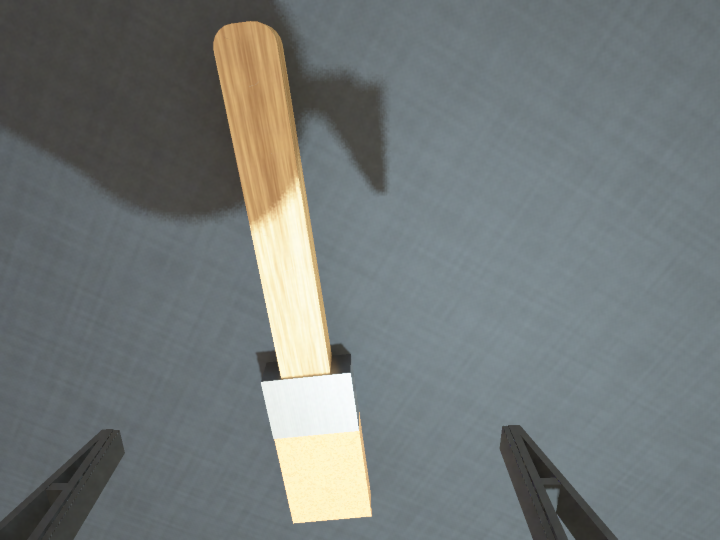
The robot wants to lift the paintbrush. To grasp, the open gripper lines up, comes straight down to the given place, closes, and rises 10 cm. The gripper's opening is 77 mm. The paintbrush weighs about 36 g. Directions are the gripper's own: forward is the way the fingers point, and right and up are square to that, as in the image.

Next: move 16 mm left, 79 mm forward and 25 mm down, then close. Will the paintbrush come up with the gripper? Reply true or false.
true

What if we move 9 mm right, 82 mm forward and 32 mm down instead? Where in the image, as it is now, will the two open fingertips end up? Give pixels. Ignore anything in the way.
(254, 357) and (458, 355)

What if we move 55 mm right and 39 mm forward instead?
(384, 341) and (664, 338)

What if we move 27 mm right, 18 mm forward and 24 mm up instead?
(260, 293) and (611, 289)

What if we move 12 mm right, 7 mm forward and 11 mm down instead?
(201, 458) and (542, 454)

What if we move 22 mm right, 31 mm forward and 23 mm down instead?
(266, 428) and (544, 425)

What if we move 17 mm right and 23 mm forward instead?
(232, 375) and (545, 372)

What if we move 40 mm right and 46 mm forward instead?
(329, 329) and (596, 326)
